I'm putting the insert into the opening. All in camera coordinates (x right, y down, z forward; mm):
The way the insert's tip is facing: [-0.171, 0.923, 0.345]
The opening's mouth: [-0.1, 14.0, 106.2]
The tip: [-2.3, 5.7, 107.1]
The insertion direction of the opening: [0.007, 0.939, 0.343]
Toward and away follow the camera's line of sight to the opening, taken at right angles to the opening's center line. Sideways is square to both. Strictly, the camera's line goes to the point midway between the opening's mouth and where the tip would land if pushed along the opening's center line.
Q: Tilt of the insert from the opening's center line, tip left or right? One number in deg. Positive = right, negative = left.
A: -10

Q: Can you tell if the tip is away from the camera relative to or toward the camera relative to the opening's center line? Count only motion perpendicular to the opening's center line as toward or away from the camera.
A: Away

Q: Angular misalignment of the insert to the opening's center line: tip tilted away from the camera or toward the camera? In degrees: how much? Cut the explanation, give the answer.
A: Away, 1 degree

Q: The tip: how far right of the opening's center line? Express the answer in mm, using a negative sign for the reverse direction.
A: -2.1
